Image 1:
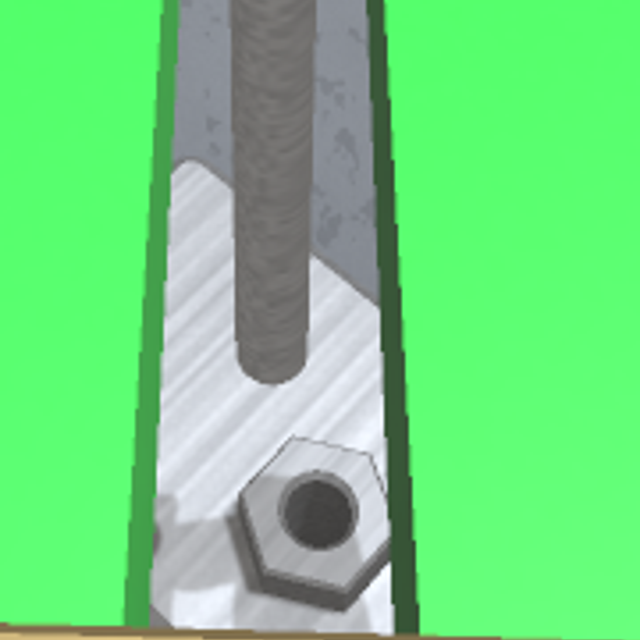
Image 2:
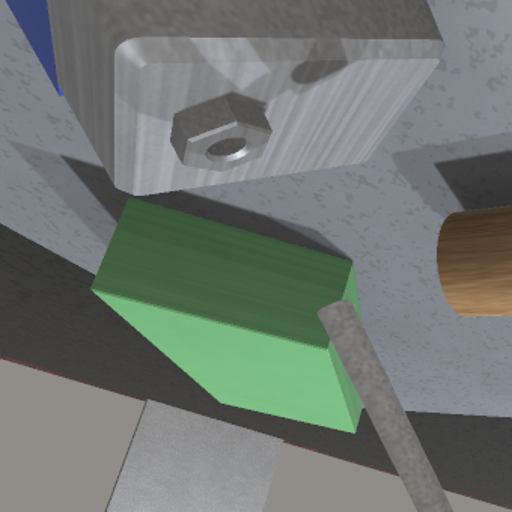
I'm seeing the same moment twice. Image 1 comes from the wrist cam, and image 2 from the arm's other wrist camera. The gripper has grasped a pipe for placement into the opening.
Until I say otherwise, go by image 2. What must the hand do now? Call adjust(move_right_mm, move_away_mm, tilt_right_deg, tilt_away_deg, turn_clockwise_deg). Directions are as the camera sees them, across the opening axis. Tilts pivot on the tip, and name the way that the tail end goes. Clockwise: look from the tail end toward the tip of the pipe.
adjust(-3.9, 2.4, 0, 0, 0)
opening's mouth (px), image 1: (318, 510)
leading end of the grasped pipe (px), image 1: (271, 351)
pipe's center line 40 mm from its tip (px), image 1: (272, 47)
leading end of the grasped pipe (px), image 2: (333, 306)
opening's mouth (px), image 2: (229, 150)
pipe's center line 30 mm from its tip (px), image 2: (409, 459)
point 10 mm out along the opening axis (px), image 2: (259, 210)
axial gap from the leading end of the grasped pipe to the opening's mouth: 28.8 mm
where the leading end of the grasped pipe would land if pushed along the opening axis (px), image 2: (249, 136)
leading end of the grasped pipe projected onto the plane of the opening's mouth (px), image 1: (271, 519)

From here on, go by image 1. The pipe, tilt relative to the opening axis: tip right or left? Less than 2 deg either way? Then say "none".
none
